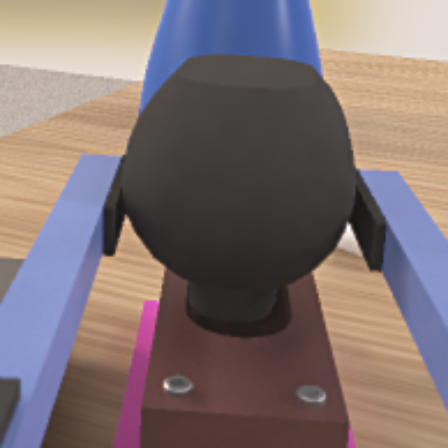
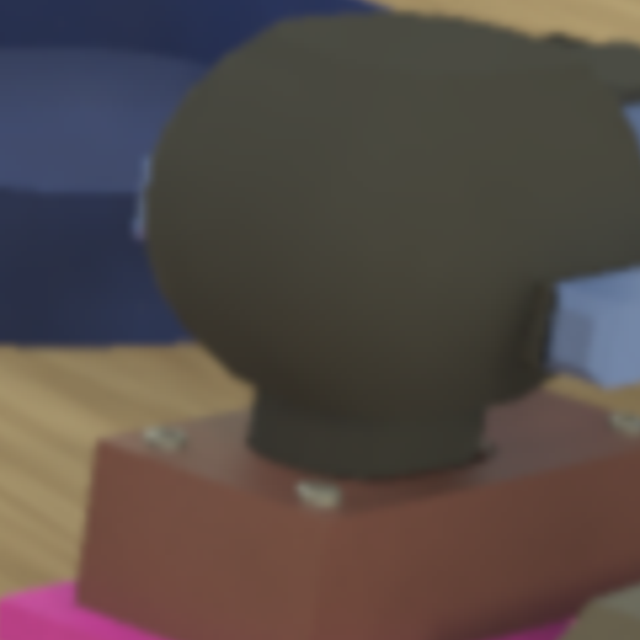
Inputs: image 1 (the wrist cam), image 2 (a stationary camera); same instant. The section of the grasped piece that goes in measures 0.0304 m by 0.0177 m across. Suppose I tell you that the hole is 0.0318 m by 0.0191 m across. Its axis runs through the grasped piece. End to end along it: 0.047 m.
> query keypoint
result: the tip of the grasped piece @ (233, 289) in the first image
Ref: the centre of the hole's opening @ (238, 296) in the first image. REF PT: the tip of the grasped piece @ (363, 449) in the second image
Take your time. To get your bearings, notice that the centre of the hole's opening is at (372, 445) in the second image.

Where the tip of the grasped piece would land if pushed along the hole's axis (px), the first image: (233, 290)
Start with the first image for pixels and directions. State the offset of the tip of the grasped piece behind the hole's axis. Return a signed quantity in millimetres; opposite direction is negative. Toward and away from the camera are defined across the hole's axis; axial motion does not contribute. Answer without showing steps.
3
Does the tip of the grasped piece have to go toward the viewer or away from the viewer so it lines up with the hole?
Toward
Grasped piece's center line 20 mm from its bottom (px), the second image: (390, 277)
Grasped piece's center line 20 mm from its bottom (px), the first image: (239, 198)
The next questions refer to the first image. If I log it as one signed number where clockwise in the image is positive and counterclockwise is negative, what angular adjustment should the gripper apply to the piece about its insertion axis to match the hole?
-5°
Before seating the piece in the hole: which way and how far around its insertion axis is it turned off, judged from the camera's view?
clockwise 5°
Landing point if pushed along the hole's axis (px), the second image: (363, 451)
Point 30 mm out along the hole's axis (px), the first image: (247, 156)
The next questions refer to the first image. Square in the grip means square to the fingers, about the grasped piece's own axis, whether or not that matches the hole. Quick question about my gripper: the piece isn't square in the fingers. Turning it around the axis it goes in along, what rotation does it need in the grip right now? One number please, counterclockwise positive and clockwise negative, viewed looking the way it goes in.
6°
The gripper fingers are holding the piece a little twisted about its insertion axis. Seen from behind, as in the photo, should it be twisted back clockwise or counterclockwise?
Counterclockwise
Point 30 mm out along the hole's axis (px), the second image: (412, 186)
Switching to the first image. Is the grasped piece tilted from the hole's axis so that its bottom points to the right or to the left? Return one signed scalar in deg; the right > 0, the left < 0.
0
